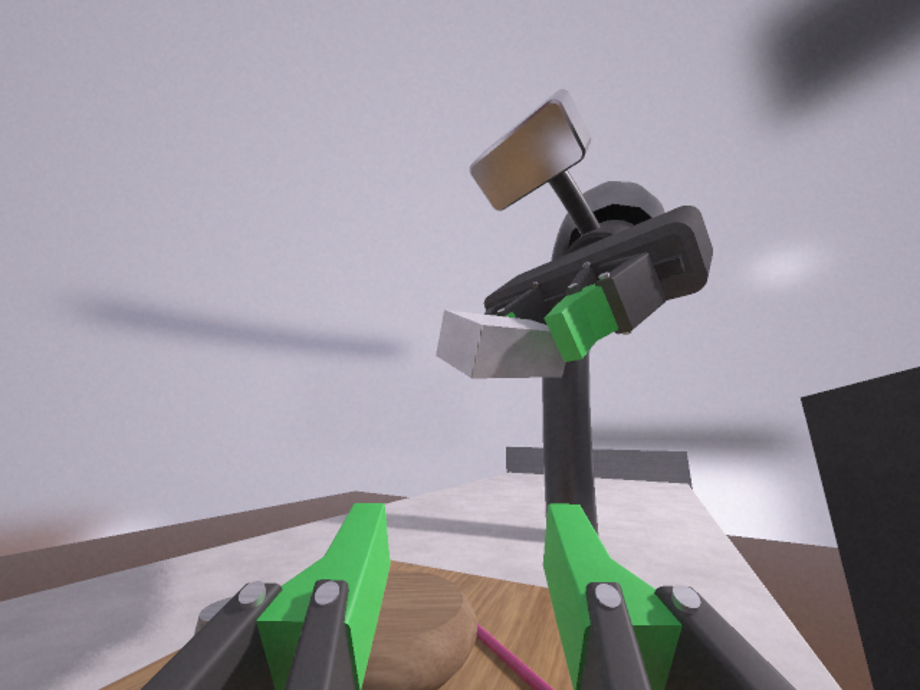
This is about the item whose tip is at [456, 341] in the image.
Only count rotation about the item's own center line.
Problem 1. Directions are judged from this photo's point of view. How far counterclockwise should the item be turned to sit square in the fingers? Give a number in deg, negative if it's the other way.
+28
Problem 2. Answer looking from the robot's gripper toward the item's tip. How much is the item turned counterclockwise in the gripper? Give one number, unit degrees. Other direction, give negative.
+28
